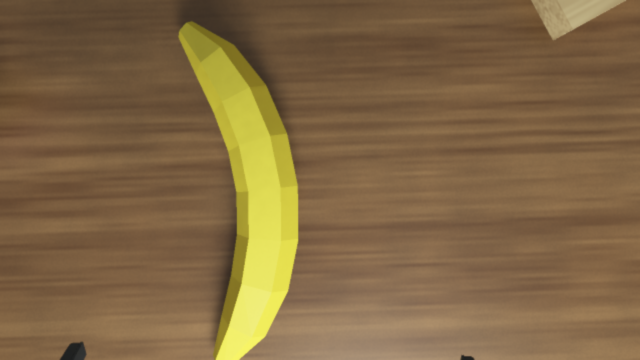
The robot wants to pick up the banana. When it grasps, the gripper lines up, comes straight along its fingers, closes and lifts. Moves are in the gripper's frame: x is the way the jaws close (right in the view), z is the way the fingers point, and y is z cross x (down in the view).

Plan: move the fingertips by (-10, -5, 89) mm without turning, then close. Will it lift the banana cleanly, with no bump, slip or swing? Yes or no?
Yes

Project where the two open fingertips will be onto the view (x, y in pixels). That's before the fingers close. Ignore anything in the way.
(144, 179) and (392, 188)

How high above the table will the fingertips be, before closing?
8 mm

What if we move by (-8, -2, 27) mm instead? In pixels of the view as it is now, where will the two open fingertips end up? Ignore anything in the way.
(94, 278) and (419, 290)

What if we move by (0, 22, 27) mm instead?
(129, 328) and (431, 339)

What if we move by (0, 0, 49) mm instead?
(139, 244) and (428, 255)

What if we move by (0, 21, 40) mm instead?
(140, 301) and (425, 311)

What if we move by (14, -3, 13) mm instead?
(145, 309) and (494, 322)
